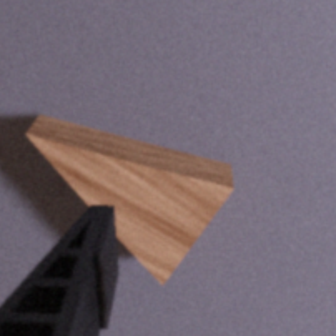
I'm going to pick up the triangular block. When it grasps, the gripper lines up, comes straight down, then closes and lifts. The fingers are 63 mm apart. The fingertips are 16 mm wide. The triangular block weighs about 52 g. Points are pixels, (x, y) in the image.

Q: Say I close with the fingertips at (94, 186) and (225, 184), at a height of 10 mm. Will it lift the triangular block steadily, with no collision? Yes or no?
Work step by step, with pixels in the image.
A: Way in: a finger hits the triangular block at (88, 204).
Answer: No
